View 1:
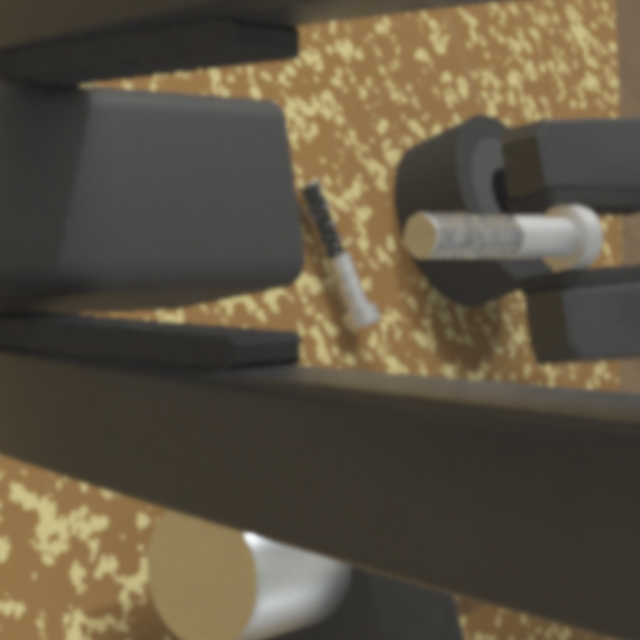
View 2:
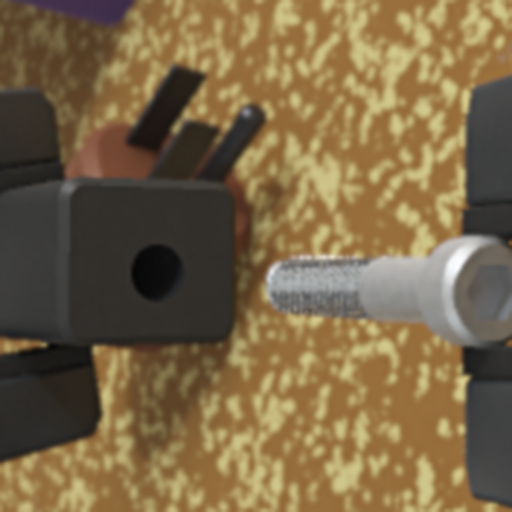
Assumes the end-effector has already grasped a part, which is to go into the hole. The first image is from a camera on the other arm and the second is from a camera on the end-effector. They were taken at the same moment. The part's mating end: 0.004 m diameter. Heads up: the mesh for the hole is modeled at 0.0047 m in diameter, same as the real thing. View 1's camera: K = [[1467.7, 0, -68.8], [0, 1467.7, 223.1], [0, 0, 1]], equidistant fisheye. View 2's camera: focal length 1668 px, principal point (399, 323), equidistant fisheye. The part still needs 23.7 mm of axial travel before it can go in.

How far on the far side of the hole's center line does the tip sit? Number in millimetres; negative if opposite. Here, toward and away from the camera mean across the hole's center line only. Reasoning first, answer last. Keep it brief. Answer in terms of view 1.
View 1: tip at (420, 235), hole at (223, 221)
View 2: tip at (291, 286), hole at (157, 272)
Let g be the gap along the axis, d the offset away from view 1's camera, and s the offset downward in view 1
s ≈ 1.2 mm
In view 1 it looks 17.1 mm out along the axis: 0.72 g - 0.7 d + 0.01 s = 17.1
In view 2 it looks 9.1 mm out along the axis: 0.38 g + 0.91 d + 0.13 s = 9.1
Solving: g = 23.7 mm, d = -0.1 mm
=> -0.1

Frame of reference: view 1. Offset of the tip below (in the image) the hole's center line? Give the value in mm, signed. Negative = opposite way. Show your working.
Tip at (420, 235), hole at (223, 221)
Gap along the axis ≈ 23.7 mm
Pushed straight in, it lands at (224, 237)
Its miss has a component of 15.9 px down in the image
Scale that way ≈ 13.36 px/mm
Offset = 15.9 / 13.36 = 1.2 mm
=> 1.2
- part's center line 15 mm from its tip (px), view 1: (519, 237)
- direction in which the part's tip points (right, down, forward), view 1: [-0.85, -0.01, -0.53]
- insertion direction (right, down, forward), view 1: [-0.84, 0.00, -0.54]
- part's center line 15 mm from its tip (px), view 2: (400, 289)
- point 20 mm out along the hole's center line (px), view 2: (266, 269)
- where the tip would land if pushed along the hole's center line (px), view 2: (158, 287)

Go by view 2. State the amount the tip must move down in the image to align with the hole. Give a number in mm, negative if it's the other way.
-1.2

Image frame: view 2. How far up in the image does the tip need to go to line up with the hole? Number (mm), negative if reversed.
1.2
